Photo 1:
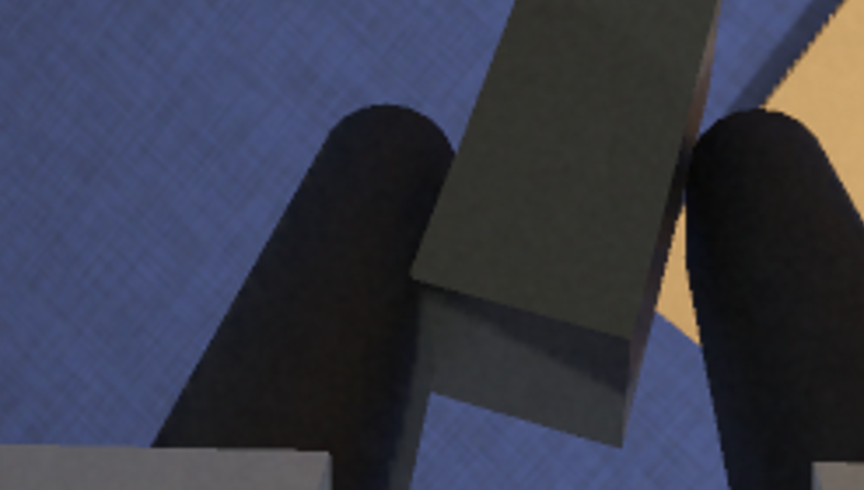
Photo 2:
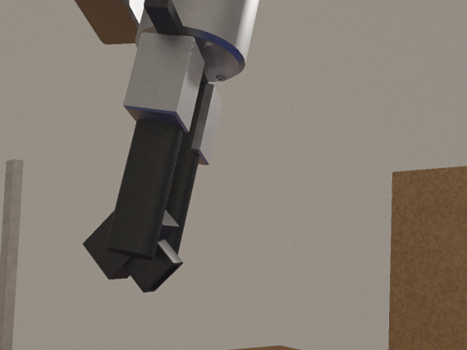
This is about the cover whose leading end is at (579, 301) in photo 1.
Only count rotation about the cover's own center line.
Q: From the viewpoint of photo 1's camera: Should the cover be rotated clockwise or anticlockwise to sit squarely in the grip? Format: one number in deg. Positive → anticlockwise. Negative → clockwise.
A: 15
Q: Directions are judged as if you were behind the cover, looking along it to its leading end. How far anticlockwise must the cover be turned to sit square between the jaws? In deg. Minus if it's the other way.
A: 15
